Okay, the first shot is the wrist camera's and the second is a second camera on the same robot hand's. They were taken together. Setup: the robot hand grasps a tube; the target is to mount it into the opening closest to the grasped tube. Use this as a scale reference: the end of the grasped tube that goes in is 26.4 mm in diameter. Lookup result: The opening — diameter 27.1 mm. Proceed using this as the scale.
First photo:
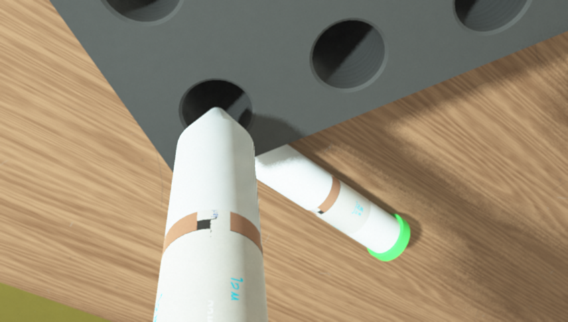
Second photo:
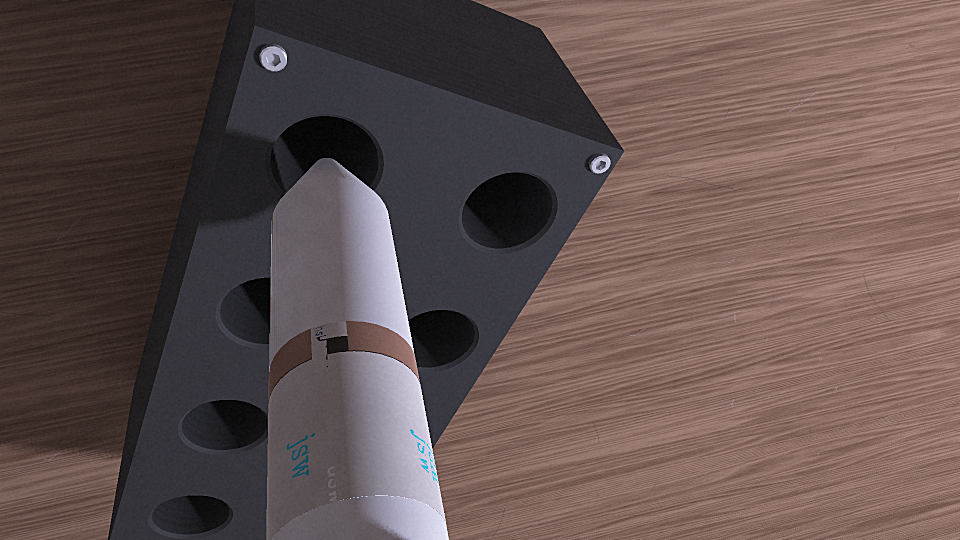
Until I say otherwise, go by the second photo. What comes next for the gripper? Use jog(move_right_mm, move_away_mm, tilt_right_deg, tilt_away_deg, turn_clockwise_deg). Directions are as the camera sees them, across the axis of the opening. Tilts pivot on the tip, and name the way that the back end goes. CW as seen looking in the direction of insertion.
jog(-0.1, 0.1, 1, 0, 0)
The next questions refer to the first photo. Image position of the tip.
(216,115)
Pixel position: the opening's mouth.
(217,112)
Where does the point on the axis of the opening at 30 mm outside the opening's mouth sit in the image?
(215,157)
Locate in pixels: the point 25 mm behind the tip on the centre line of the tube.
(216,152)
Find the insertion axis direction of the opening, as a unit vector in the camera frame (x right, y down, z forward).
[-0.09, -0.58, 0.81]
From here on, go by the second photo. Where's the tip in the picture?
(326,169)
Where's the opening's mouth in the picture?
(325,165)
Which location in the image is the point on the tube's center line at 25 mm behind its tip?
(331,228)
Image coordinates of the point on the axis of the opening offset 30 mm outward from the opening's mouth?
(334,238)
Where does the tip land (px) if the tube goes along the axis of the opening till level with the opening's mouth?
(326,165)
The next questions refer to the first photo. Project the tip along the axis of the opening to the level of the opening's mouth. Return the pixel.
(217,112)
